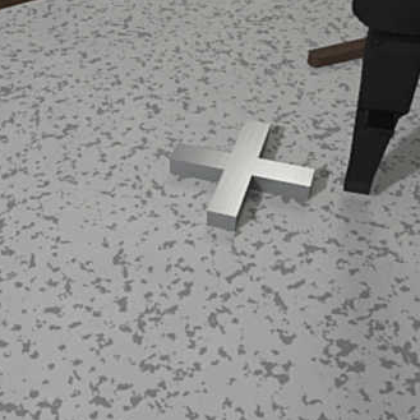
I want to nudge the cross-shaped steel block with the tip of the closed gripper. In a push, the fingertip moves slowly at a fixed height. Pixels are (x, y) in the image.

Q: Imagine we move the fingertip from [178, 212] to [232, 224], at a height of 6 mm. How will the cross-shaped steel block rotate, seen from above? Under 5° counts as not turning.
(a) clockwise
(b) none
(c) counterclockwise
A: c
